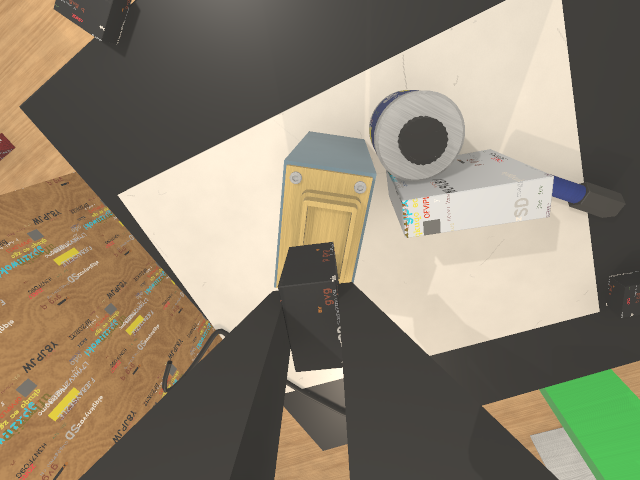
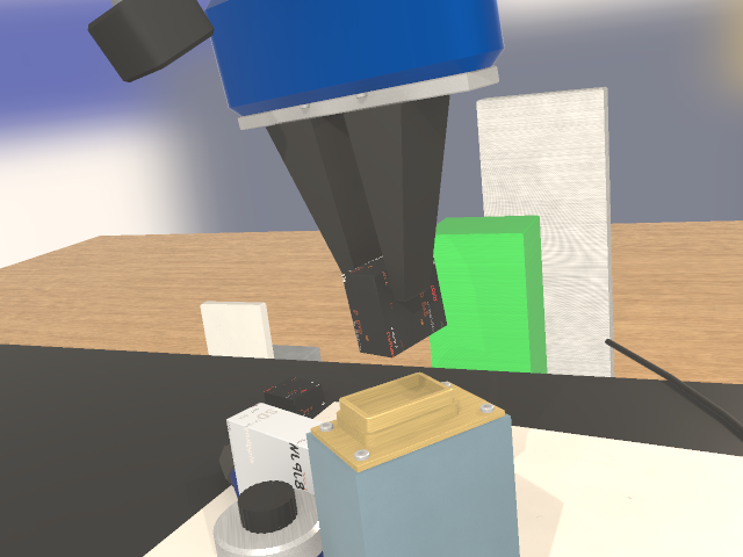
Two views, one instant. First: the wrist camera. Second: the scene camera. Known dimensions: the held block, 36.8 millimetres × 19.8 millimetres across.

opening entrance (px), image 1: x=324, y=244
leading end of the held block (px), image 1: x=317, y=280
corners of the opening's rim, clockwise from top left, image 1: x=307, y=205, x=352, y=212, x=339, y=279, x=299, y=273
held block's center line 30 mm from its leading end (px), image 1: x=315, y=318
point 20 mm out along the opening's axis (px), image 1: x=321, y=263
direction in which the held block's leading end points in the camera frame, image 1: [0.02, -0.35, 0.94]
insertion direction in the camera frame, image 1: [0.07, -0.43, 0.90]
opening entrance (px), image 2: x=395, y=393
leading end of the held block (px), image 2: x=404, y=338
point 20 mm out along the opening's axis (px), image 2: x=390, y=351
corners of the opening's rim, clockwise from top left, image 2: x=345, y=398, x=418, y=374, x=445, y=388, x=369, y=415
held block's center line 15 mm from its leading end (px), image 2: x=397, y=307
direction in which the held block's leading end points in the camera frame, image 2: [0.21, 0.94, 0.26]
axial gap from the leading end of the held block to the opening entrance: 24.4 mm
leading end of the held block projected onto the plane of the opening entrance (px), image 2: x=409, y=389
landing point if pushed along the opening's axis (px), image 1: x=320, y=255
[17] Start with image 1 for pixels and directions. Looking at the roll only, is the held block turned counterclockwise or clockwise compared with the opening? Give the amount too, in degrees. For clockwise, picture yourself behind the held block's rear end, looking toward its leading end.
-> counterclockwise, 15.6°
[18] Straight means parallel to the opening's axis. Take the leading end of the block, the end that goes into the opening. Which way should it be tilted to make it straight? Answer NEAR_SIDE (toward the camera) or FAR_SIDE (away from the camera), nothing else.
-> NEAR_SIDE
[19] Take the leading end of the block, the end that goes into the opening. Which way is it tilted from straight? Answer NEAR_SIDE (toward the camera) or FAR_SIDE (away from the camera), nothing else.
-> FAR_SIDE
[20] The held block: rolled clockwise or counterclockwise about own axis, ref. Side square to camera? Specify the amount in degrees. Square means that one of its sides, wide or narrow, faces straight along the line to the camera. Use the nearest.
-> counterclockwise, 10.9°
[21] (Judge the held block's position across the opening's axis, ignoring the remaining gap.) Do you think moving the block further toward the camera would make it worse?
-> No
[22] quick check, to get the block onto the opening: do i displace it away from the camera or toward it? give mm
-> toward the camera, 7.0 mm
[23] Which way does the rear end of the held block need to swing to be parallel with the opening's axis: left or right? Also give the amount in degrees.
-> left, 2.6°
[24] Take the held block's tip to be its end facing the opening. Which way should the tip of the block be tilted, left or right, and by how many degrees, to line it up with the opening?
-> Right, 2.6 degrees
